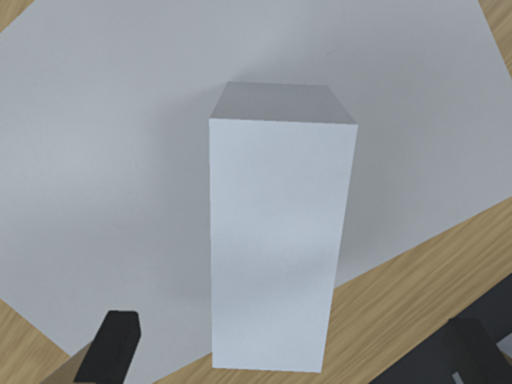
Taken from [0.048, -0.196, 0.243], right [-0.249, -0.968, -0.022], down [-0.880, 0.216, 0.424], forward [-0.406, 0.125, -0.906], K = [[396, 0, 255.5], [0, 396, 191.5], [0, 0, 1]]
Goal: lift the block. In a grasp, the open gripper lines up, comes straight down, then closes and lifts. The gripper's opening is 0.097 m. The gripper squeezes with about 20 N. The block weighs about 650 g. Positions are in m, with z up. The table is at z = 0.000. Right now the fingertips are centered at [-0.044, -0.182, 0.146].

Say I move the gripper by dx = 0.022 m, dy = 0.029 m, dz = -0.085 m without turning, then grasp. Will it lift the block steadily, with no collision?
No

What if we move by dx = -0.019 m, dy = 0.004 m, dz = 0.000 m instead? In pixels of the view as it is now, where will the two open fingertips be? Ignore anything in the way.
[150, 365] and [435, 372]
